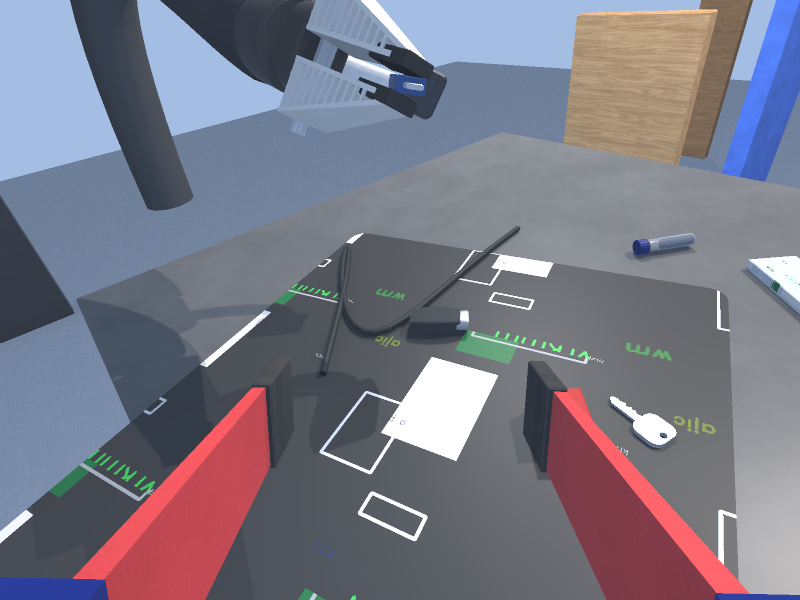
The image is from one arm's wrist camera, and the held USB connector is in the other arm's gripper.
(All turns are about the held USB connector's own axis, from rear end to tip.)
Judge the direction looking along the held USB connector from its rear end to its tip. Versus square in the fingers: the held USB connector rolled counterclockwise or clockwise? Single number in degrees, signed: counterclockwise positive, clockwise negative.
-19
